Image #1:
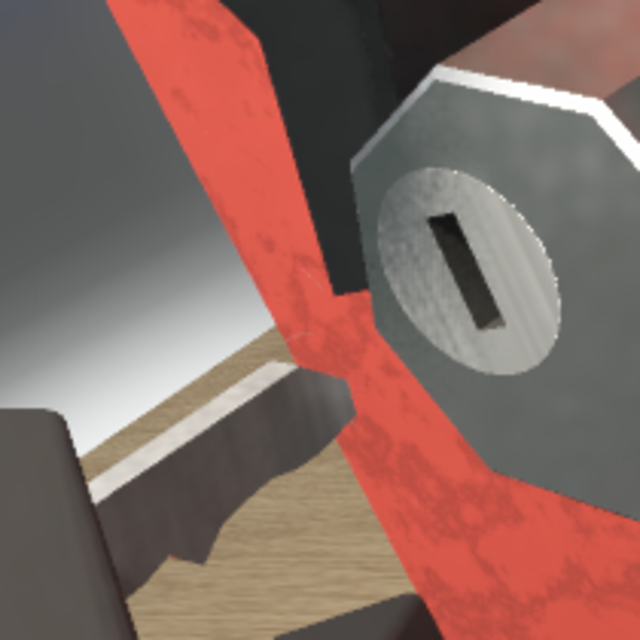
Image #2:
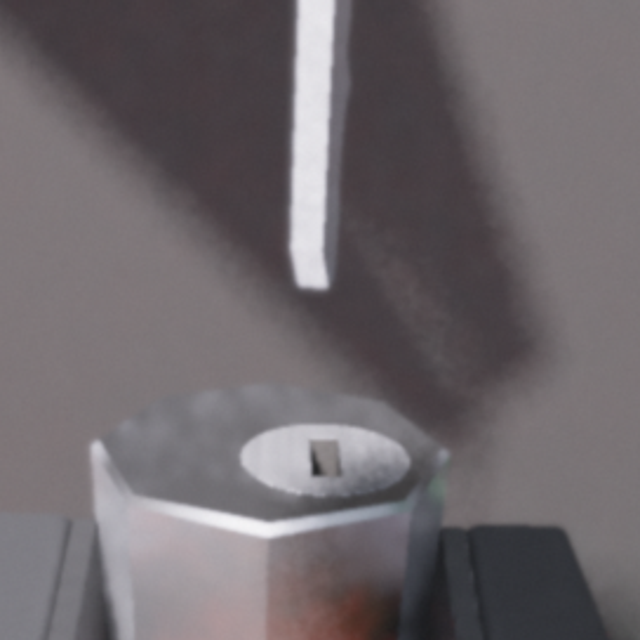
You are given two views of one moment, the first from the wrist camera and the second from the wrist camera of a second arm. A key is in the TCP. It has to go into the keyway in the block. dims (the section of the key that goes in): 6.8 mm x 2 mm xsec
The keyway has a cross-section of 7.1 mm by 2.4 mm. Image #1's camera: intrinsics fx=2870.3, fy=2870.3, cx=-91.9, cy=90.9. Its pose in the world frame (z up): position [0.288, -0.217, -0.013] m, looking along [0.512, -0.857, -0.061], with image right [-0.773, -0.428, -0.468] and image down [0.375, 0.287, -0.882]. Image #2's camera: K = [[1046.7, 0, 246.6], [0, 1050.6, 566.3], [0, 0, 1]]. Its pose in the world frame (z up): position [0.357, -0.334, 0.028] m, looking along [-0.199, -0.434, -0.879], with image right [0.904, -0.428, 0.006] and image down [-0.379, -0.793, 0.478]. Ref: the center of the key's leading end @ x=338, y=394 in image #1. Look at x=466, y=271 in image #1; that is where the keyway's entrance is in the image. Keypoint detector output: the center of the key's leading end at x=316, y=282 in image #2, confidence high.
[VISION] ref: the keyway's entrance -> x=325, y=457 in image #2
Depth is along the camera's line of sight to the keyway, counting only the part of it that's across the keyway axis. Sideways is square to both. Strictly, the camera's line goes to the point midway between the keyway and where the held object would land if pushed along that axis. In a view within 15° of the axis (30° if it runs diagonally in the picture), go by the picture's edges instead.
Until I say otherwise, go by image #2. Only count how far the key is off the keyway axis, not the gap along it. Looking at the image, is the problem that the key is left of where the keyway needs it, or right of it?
It's left of it.
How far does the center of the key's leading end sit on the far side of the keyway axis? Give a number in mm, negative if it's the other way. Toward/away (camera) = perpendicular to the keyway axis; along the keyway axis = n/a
1
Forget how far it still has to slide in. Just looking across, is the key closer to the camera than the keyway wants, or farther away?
farther away
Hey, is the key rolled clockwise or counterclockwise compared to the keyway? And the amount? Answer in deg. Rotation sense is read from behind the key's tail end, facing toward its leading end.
clockwise, 15°
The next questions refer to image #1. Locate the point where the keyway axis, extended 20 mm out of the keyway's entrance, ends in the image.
x=224, y=437
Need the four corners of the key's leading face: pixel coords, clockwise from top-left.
x=319, y=375, x=347, y=380, x=356, y=414, x=328, y=409
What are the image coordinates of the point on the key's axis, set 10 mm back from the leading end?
x=210, y=483
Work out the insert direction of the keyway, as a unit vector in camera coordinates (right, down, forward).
[0.74, -0.40, 0.55]
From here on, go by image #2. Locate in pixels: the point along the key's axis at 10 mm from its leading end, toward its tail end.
x=323, y=130
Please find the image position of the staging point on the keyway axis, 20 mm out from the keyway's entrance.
x=339, y=181
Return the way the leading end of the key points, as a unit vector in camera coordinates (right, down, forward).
[-0.01, 0.86, 0.50]
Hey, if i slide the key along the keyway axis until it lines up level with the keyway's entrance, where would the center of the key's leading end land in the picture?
x=309, y=450
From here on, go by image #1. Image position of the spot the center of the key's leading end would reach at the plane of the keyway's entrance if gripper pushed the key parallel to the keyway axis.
x=490, y=289
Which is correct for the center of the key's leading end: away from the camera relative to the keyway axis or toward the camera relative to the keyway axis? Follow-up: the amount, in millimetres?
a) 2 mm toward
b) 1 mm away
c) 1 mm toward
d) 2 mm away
c
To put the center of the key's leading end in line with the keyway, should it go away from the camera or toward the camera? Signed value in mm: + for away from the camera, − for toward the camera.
1
